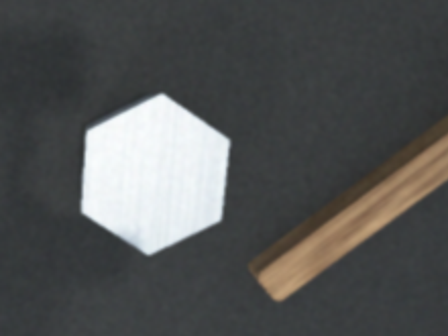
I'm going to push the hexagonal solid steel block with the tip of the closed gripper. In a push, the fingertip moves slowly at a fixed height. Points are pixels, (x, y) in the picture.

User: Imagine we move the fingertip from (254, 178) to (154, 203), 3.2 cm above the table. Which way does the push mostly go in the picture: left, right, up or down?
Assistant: left

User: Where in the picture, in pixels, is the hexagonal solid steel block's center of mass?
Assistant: (149, 170)

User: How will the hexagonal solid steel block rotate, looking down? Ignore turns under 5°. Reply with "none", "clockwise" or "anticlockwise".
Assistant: clockwise
